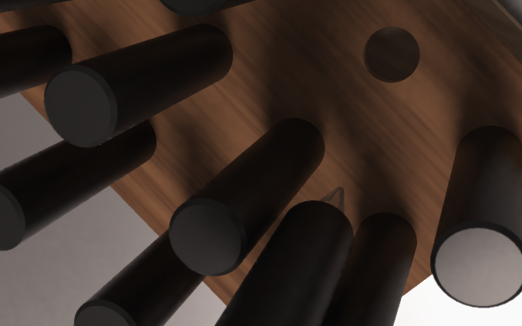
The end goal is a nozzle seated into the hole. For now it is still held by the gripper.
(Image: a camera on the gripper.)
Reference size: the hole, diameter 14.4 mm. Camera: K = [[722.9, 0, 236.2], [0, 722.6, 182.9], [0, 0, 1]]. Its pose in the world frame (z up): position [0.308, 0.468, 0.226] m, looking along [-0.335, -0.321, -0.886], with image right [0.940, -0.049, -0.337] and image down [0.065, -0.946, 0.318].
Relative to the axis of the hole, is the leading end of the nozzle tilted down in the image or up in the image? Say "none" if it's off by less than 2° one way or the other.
Up
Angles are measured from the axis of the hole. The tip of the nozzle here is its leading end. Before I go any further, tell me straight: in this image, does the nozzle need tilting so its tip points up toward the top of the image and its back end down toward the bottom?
No
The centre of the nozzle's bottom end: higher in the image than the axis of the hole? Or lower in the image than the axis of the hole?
Lower
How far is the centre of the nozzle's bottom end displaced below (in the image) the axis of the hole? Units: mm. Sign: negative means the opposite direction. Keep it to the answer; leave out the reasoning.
+32.5
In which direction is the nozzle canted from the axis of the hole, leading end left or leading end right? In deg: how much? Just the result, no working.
Left, 1°
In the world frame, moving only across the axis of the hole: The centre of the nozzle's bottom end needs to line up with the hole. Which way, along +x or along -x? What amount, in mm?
+x, 10.0 mm
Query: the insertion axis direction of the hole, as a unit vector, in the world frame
[0.00, 0.00, -1.00]
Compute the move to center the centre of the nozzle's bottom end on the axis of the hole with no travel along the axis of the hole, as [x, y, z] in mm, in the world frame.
[10.0, 32.0, 0.0]
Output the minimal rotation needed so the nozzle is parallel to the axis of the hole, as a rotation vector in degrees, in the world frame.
[-4, -1, 0]
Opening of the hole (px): (391, 55)
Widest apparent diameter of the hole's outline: 57 px
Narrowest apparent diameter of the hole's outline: 56 px
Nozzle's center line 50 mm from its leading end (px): (288, 289)
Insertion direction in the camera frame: [0.34, -0.32, 0.89]
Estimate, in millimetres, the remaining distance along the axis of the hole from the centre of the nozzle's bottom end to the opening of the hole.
Unclear when looking along the axis: probably 1 to 21 mm. A side view would help.
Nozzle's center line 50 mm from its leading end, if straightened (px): (285, 275)
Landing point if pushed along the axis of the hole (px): (352, 171)
